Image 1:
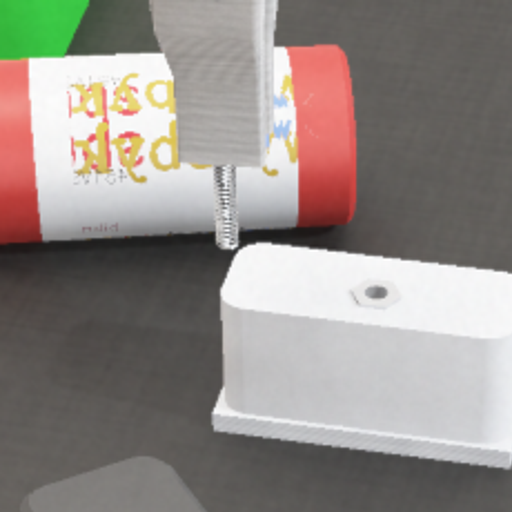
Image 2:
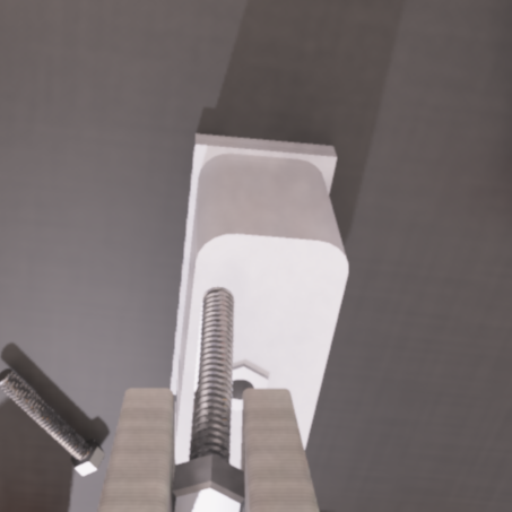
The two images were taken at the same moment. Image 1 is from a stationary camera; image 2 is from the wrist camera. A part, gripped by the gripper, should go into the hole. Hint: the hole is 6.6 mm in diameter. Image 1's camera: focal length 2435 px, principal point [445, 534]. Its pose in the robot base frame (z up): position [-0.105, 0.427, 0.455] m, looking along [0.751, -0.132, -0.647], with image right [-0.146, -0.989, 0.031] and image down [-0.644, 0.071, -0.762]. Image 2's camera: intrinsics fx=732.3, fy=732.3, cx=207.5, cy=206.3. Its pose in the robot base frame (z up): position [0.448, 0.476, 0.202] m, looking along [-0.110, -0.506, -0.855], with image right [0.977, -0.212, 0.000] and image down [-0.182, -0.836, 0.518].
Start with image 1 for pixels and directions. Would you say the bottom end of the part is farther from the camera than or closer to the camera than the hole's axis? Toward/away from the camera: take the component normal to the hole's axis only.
closer
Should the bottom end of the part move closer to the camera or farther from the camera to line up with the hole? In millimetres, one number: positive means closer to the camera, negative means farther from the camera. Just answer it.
-0.9
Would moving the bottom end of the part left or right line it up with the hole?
right
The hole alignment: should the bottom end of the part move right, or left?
right
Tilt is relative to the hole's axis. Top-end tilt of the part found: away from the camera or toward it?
The top end is tilted 3° toward the camera.
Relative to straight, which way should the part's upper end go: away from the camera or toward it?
Its upper end should go away from the camera.
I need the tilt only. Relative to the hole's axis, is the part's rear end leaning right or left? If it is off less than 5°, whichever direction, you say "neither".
neither
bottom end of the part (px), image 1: [227, 243]
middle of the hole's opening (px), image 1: [376, 292]
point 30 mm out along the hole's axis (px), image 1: [377, 197]
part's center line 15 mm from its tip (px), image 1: [225, 196]
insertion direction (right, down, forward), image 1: [-0.03, 0.76, 0.65]
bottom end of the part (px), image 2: [218, 298]
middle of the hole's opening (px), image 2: [240, 389]
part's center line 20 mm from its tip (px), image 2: [214, 377]
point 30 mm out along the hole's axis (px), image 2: [245, 503]
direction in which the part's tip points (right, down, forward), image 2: [0.05, -0.52, 0.86]
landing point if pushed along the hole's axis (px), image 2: [217, 247]
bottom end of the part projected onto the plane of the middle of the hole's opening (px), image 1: [229, 294]
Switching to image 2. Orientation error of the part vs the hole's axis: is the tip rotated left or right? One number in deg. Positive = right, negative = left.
3
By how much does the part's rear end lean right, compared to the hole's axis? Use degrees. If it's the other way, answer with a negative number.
-3
